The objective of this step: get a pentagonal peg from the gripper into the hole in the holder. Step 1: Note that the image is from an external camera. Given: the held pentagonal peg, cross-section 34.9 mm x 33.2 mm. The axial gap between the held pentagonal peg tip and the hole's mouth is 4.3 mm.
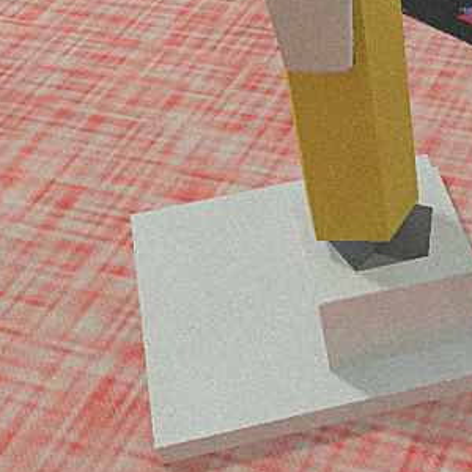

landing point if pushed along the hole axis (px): (361, 220)

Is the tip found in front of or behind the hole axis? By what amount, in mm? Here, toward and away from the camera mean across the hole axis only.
6 mm behind

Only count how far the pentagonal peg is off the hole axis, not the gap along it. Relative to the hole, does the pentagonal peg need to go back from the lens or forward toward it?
Forward toward the lens, 6 mm.
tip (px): (359, 210)
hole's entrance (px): (380, 231)

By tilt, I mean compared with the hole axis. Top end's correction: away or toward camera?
toward

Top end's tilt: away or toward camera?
away
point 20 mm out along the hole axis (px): (375, 179)
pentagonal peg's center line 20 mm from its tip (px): (352, 155)
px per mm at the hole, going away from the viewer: 2.2

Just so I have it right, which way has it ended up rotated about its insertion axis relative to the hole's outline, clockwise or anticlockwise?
Clockwise

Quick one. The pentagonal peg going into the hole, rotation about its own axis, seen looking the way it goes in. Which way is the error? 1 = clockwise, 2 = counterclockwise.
1
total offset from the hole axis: 8 mm
